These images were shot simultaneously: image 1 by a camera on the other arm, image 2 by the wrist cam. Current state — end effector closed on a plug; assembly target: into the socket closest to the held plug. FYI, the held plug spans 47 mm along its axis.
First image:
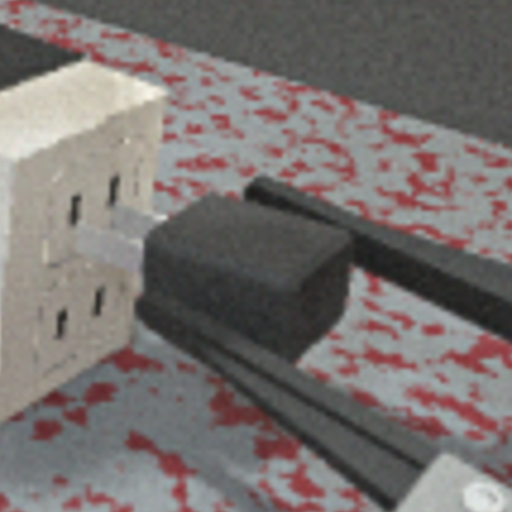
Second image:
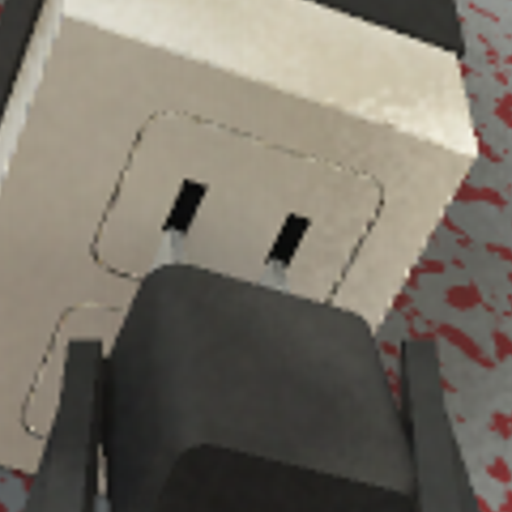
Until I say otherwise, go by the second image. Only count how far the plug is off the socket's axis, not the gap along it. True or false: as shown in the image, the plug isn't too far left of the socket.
False
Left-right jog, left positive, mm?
-2.5 mm
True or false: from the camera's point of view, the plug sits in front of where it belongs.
False
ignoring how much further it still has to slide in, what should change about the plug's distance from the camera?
make it closer
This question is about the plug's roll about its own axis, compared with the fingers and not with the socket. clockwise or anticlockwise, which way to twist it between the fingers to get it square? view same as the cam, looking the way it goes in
anticlockwise
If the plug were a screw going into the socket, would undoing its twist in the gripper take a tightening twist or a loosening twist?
It would take a loosening twist of 23 degrees.
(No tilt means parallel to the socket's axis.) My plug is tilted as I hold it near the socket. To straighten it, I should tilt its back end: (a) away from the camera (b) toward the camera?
a
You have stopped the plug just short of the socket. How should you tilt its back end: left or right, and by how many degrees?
Left, 6°
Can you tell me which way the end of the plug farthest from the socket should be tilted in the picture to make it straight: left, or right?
Left
